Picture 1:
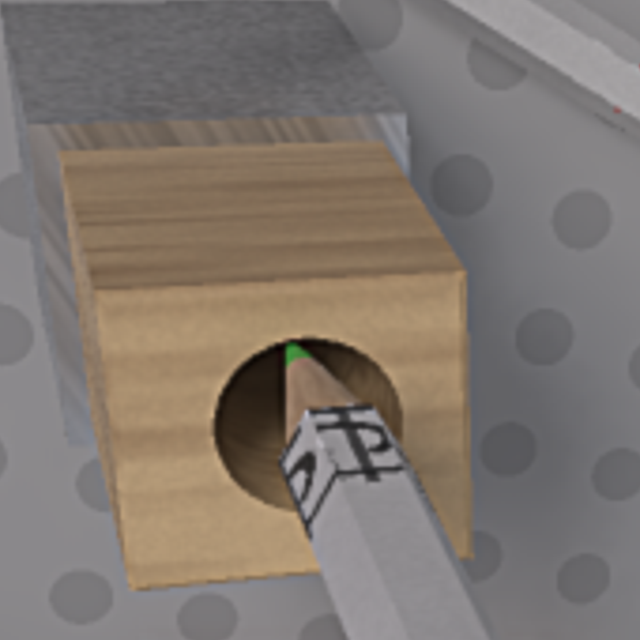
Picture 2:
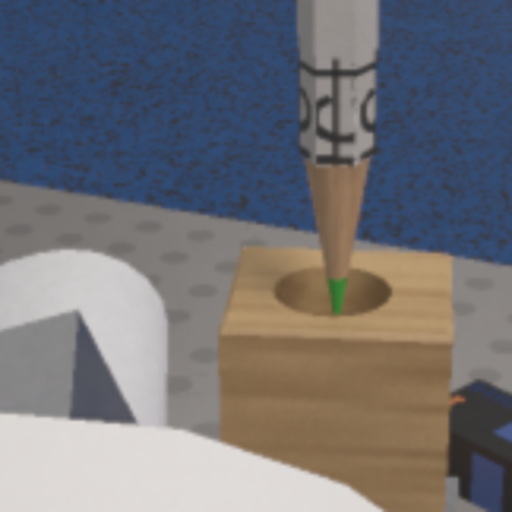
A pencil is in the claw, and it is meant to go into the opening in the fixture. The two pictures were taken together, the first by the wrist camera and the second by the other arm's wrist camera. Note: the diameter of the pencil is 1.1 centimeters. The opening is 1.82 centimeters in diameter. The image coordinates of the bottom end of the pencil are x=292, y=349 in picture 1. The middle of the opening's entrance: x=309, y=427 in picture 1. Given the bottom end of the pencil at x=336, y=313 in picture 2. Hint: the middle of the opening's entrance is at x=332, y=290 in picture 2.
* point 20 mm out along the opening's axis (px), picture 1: x=345, y=513
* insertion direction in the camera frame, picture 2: [0.00, 0.90, 0.44]
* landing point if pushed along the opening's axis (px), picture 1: x=292, y=348

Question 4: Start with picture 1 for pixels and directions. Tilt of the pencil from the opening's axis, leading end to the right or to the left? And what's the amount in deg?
0°
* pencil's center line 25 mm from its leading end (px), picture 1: x=341, y=456

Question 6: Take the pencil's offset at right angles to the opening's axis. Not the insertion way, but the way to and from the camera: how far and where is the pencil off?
8.1 mm too close to the camera
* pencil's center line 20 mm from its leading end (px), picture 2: x=337, y=187
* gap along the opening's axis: 0.2 mm
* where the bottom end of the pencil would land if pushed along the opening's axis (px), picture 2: x=336, y=314

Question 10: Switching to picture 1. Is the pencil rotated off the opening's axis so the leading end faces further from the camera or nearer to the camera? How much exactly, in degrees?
nearer, 1°

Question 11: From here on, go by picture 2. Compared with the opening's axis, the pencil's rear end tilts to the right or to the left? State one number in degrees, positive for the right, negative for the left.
-1
